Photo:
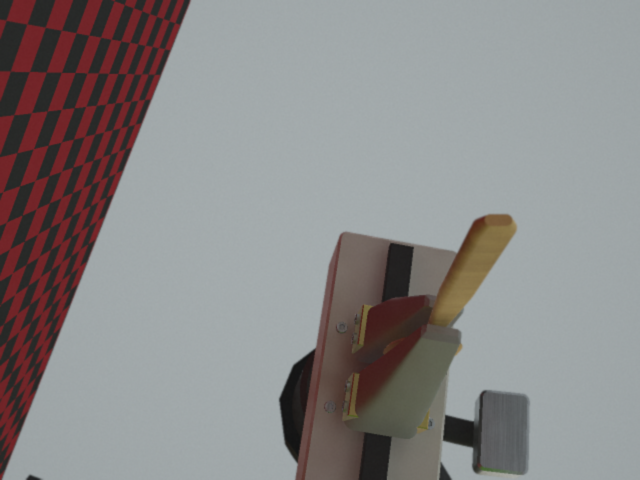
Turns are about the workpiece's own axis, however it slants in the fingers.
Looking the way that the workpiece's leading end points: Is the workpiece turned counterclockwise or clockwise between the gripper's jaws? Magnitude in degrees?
9° clockwise
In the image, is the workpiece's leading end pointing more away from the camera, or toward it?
Toward
